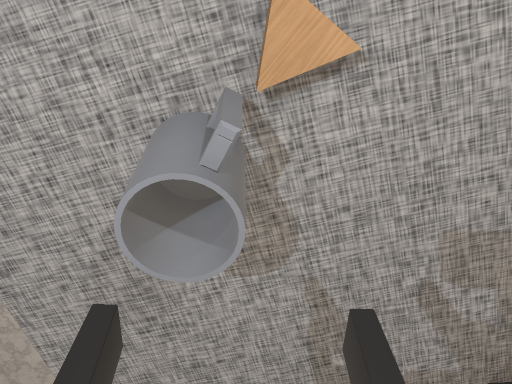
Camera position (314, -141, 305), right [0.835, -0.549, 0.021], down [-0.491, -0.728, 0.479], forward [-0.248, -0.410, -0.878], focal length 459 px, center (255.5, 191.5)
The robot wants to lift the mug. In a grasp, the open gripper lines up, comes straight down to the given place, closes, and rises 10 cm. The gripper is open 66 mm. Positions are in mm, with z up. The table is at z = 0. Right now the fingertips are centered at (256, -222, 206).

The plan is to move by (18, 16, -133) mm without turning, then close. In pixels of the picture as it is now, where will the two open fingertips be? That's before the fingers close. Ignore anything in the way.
(187, 105) and (312, 110)

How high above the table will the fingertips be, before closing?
73 mm

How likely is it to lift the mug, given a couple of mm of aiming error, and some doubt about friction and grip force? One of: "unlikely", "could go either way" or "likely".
unlikely

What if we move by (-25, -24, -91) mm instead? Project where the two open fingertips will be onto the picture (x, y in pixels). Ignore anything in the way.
(157, 243) and (289, 246)
